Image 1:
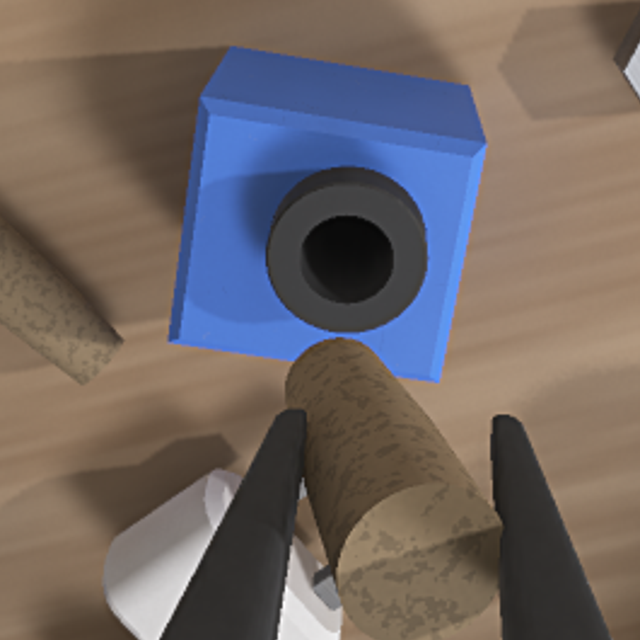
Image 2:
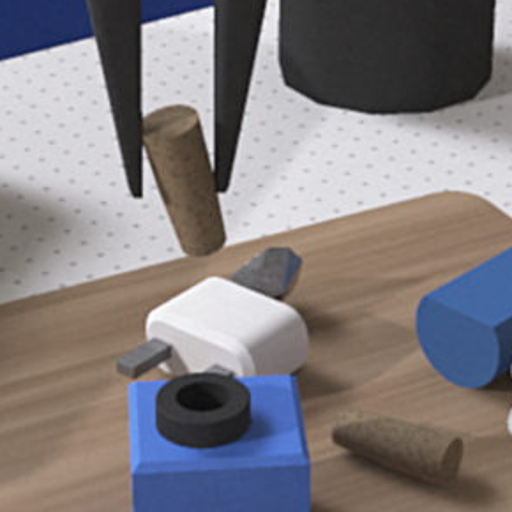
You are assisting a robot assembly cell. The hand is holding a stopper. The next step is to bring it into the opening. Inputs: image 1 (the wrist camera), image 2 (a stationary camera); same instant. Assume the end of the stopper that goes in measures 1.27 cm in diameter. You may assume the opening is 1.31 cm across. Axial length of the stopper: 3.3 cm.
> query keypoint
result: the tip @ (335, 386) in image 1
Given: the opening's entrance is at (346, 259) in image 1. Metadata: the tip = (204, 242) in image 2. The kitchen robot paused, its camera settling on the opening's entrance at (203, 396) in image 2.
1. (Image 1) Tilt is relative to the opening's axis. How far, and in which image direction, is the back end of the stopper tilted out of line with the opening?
13.6° to the right
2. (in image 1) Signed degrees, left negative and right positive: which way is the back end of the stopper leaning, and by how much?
+13.6°
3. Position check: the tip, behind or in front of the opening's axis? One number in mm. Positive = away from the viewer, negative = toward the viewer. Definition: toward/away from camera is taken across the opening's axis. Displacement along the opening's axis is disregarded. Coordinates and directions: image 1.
-3.8
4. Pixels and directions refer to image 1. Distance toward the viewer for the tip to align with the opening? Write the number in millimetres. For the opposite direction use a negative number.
-3.8
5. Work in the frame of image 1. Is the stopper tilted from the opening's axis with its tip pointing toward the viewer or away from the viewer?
away
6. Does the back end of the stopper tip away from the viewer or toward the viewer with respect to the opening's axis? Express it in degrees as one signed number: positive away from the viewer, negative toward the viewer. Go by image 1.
-4.6
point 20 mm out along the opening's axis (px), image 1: (342, 322)
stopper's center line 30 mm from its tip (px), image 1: (413, 545)
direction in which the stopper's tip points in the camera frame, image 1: [-0.27, -0.20, 0.94]
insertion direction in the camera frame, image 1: [-0.03, -0.26, 0.96]
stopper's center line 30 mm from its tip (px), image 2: (171, 132)
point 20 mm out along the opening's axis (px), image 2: (202, 323)
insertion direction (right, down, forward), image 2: [-0.05, 0.89, 0.46]
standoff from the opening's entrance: 43.3 mm
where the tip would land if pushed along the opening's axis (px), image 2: (206, 405)
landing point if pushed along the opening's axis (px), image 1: (347, 234)
